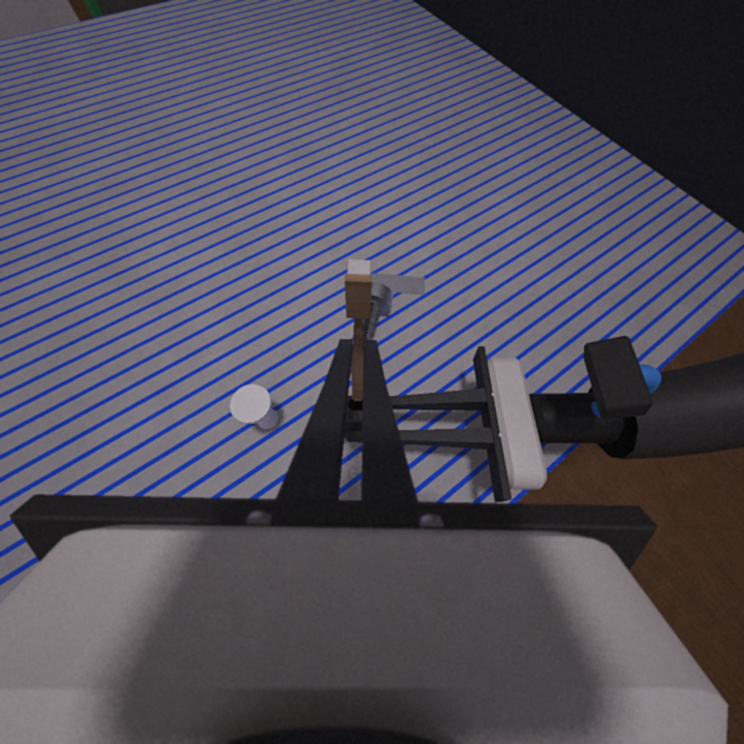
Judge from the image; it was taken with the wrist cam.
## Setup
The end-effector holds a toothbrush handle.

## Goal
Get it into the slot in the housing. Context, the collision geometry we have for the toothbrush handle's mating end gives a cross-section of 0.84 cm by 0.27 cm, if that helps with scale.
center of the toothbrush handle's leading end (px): (357, 400)
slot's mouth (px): (357, 404)
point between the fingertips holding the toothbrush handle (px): (358, 346)
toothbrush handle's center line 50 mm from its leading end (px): (357, 370)
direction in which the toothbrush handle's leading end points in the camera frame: [-0.04, 0.46, 0.89]
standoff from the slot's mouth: 0.0044 m
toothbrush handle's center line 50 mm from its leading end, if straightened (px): (358, 370)
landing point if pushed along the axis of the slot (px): (357, 402)
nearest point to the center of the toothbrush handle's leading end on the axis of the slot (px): (357, 402)
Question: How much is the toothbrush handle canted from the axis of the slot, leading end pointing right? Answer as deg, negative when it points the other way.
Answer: 0
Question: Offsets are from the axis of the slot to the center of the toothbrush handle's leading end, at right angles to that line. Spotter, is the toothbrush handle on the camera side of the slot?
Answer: No
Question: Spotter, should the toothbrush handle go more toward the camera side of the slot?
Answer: Yes
